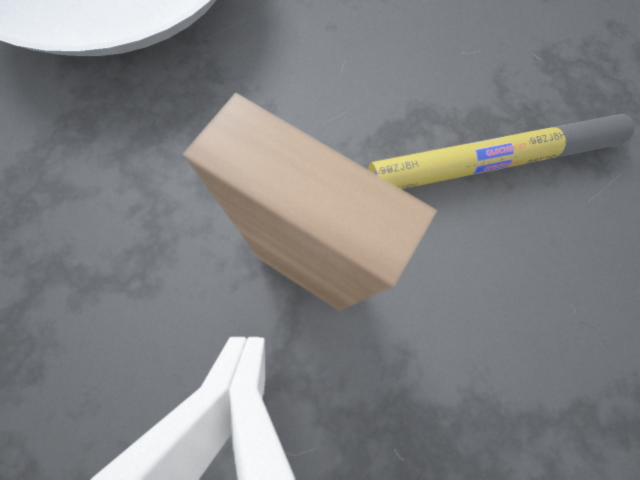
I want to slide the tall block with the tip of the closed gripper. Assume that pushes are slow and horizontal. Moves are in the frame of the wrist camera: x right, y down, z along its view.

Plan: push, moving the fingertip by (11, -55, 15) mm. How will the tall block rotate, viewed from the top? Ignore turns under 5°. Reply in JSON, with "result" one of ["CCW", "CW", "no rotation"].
{"result": "CW"}

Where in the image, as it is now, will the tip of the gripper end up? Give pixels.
(279, 229)

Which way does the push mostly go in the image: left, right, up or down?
up
